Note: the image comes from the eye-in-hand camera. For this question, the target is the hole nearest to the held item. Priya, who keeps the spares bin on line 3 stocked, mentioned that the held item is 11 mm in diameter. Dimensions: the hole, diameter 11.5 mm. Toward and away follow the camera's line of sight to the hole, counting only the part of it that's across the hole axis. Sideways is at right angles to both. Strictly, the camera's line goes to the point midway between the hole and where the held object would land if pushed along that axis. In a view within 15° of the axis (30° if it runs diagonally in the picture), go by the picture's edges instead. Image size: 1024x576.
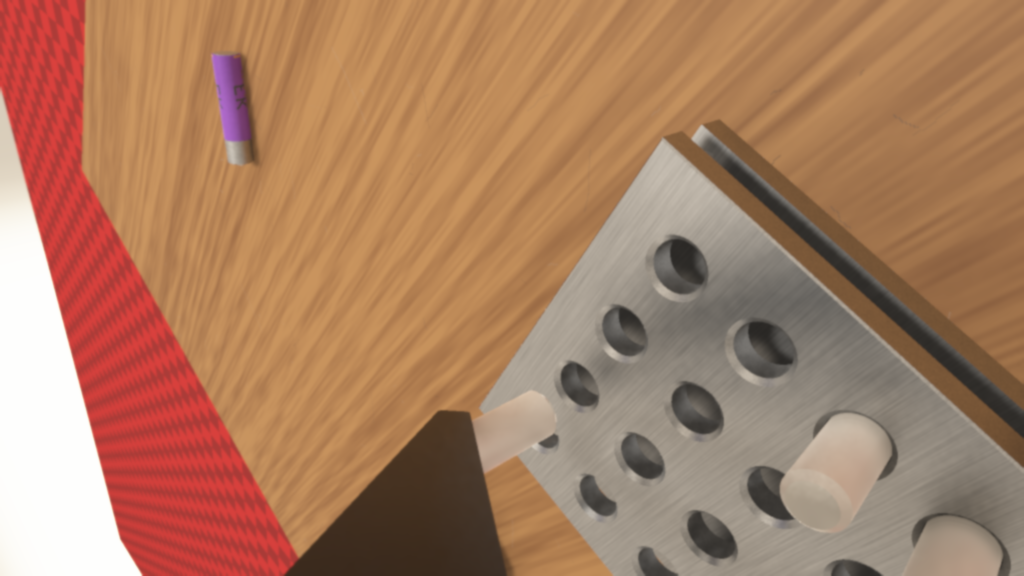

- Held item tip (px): [544, 410]
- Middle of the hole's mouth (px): [575, 386]
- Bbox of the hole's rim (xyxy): [557, 364, 595, 408]
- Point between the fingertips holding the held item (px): [452, 445]
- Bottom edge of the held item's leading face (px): [553, 427]
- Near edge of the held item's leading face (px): [551, 405]
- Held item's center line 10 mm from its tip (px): [509, 429]
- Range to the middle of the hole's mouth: 16.1 cm
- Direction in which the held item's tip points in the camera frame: [0.78, -0.31, 0.54]
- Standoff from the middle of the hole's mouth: 11.6 mm
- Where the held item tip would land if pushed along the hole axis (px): [575, 389]
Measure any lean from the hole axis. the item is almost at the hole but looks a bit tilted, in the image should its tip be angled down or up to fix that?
its tip should be angled up.
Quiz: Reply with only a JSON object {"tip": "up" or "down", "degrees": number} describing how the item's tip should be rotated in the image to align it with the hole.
{"tip": "up", "degrees": 5}
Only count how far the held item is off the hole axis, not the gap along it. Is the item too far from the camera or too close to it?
Too far from the camera, by 0.7 mm.
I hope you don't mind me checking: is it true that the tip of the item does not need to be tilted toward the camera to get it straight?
Yes
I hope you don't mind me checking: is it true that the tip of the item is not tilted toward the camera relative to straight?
No
